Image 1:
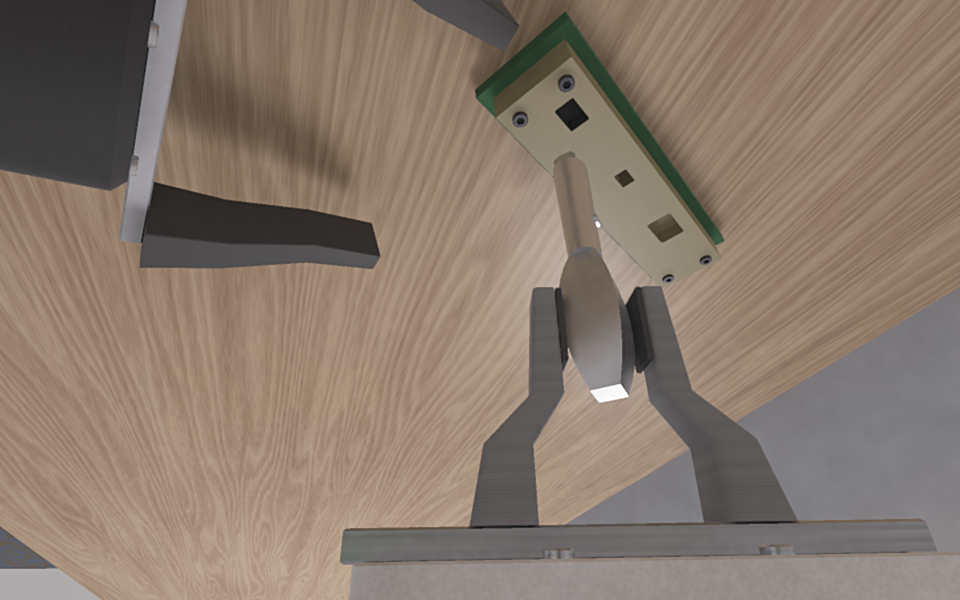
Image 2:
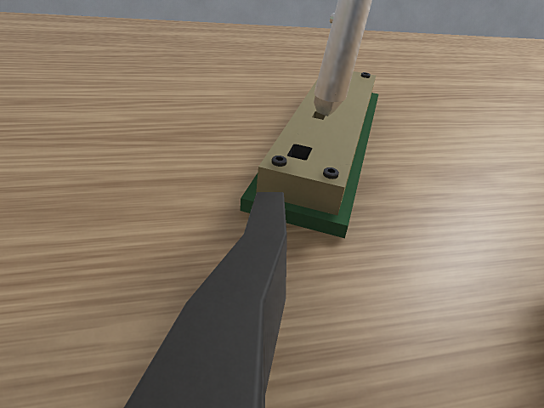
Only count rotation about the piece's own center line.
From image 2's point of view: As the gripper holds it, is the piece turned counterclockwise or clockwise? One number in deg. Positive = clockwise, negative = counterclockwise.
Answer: -28
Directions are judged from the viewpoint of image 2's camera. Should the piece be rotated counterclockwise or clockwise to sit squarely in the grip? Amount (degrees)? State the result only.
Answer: clockwise, 28°
